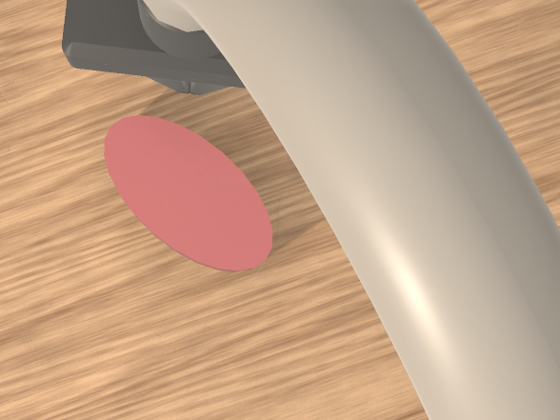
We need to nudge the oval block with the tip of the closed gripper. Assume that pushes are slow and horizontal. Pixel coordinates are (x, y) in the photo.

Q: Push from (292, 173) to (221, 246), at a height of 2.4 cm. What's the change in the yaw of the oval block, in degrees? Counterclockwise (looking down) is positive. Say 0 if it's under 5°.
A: -35
